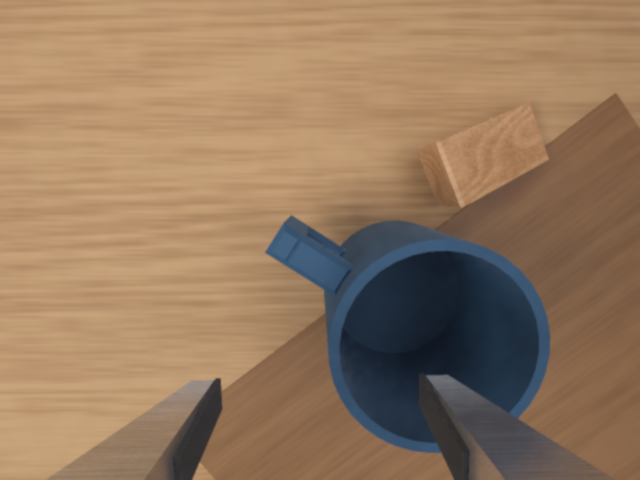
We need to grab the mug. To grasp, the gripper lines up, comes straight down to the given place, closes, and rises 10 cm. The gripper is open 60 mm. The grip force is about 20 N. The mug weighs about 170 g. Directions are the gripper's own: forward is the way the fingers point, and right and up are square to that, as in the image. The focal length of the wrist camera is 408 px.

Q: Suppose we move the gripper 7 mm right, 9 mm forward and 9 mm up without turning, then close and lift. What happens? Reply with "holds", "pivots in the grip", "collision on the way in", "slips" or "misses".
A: holds
